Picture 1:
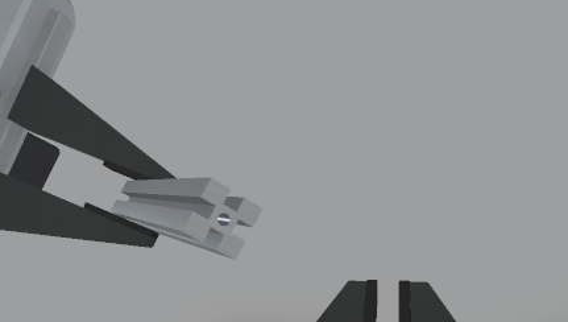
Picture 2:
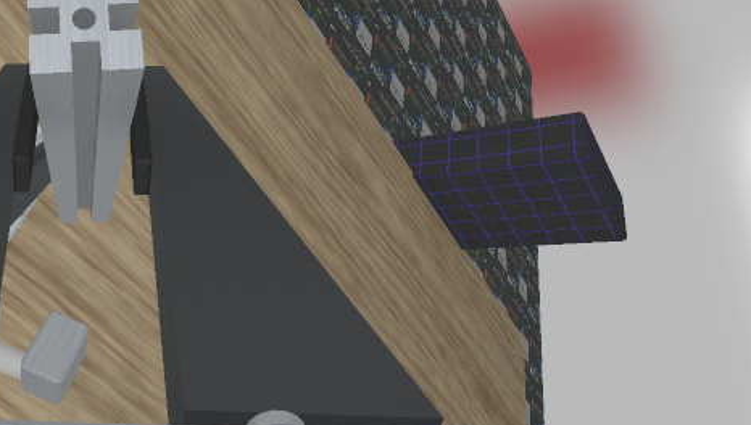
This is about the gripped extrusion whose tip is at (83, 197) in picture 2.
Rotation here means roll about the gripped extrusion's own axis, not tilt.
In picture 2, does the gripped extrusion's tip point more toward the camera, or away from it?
Away
